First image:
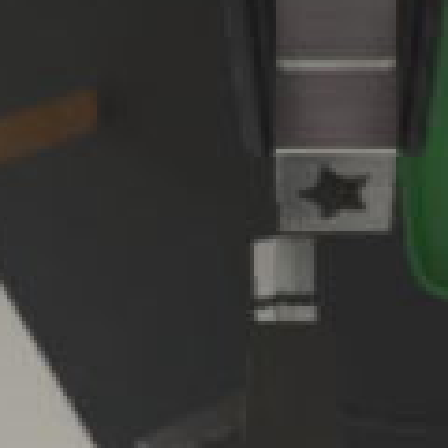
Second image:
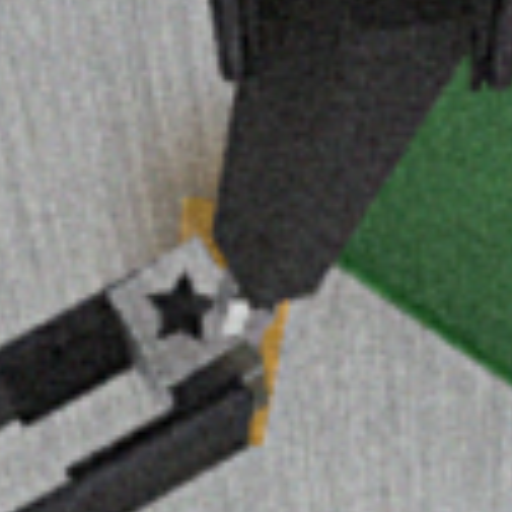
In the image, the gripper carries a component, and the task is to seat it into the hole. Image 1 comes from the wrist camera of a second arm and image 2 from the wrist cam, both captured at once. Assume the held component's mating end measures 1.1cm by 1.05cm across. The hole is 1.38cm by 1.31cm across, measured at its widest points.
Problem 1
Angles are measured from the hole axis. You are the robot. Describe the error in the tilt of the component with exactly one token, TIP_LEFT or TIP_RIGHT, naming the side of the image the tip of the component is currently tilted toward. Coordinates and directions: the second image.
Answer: TIP_LEFT
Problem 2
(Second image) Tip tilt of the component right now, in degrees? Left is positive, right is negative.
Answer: +22°
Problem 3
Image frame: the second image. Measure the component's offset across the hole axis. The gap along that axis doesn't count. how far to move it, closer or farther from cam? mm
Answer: farther, 6 mm
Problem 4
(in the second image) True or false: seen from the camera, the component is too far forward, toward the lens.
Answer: True
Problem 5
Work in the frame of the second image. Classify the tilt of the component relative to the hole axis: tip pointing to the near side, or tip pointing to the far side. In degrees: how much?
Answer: Near side, 10°
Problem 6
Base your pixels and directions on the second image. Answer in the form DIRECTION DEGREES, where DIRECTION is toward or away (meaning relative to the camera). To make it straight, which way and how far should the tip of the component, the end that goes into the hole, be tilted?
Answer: away 10
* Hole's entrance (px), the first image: [335, 194]
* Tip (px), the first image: [285, 242]
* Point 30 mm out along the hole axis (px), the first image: [335, 356]
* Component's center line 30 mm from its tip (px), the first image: [291, 419]
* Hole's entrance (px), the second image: [182, 309]
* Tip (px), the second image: [241, 321]
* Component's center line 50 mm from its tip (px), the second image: [332, 81]
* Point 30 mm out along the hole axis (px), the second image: [157, 215]
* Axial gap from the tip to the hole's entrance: 4 mm
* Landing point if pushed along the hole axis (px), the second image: [243, 331]
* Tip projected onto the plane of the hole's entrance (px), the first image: [285, 222]
